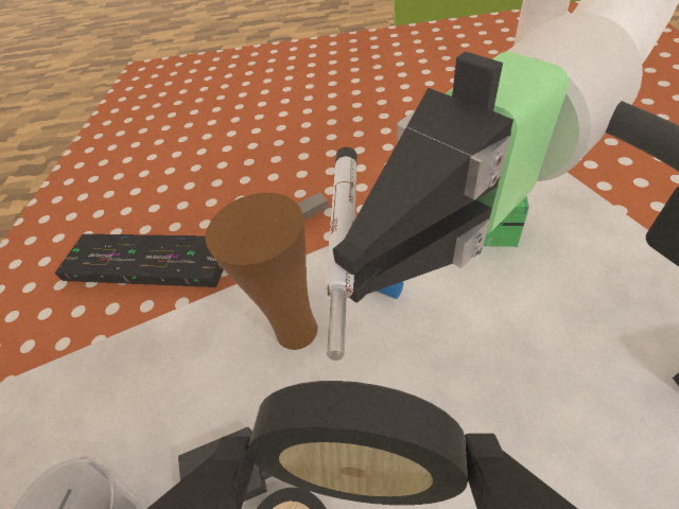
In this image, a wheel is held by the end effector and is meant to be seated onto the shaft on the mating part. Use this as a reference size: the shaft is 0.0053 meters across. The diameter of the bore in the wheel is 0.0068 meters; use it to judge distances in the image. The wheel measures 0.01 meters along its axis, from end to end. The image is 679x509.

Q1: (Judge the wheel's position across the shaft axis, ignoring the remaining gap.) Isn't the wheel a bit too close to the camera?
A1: Yes

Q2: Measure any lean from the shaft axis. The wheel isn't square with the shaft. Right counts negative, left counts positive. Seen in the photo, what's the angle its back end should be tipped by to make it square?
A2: -6°

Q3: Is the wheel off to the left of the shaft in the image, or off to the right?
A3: It's off to the right.

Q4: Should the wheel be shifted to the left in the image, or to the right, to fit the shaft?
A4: It should be shifted to the left.

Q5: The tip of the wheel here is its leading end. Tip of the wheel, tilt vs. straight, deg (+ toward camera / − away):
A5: -2°
